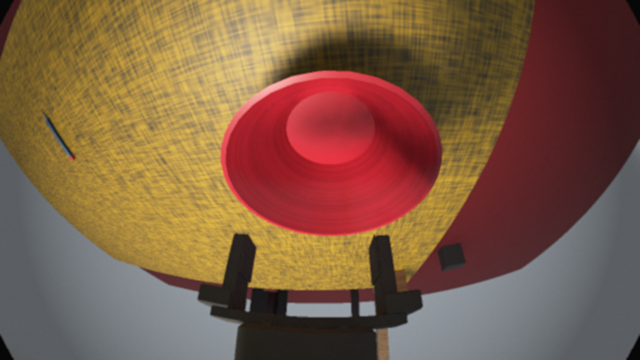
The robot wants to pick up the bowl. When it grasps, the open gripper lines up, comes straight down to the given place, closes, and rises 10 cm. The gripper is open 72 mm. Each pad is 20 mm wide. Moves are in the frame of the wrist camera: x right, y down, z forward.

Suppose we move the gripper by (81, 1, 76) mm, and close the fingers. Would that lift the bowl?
No

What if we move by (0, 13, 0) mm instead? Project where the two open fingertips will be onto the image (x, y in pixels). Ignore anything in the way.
(254, 260) and (369, 262)

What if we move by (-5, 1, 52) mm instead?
(265, 225) and (350, 226)

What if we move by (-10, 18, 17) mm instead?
(248, 257) and (350, 260)

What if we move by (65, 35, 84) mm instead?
(343, 252) and (410, 249)
